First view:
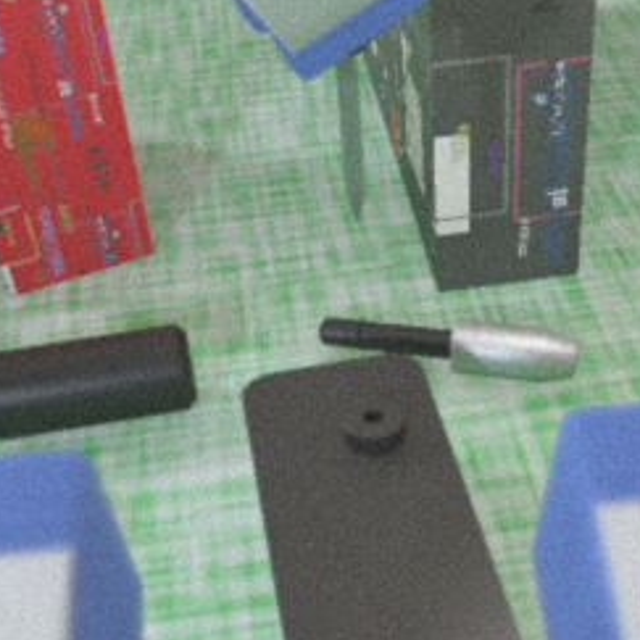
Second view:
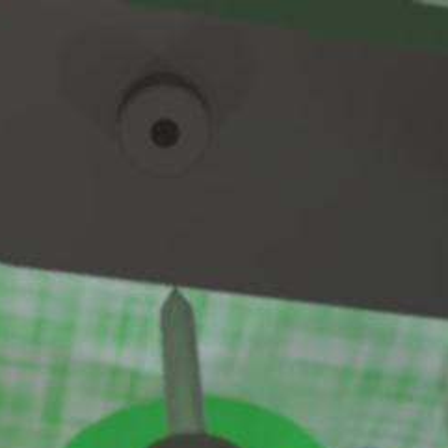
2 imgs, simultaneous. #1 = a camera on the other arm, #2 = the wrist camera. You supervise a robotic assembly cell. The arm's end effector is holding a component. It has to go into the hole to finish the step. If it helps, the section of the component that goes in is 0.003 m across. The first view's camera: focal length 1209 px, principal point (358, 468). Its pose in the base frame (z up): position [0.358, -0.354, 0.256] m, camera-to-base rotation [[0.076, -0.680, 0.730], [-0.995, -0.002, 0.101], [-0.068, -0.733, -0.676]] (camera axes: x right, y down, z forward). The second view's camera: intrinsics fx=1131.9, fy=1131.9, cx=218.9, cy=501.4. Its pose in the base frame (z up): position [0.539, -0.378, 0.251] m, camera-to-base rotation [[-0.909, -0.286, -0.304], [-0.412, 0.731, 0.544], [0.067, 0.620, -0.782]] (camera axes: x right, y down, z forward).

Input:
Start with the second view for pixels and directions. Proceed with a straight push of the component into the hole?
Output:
Yes. It's lined up and straight, so slide it straight in.
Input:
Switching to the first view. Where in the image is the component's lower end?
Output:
(357, 222)
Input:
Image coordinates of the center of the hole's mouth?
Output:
(373, 416)
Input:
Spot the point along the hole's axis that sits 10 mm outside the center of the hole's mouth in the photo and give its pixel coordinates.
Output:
(369, 370)
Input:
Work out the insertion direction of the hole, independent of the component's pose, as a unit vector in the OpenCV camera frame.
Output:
[0.07, 0.73, 0.68]
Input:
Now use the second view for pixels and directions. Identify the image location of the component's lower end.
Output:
(174, 289)
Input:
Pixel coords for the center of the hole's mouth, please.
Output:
(164, 133)
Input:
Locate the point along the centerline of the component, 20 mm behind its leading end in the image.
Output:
(185, 414)
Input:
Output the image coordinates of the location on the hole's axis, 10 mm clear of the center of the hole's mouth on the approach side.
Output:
(167, 166)
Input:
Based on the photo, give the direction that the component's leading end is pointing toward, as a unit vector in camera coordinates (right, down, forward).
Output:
[-0.07, -0.62, 0.78]
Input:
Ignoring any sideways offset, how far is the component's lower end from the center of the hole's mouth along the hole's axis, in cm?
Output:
3.83 cm
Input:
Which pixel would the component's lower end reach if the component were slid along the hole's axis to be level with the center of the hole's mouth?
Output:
(163, 133)
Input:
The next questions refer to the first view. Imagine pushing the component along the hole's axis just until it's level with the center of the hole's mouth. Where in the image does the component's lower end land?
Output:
(372, 415)
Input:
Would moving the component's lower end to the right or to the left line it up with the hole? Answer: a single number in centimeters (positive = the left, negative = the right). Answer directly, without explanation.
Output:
-0.01
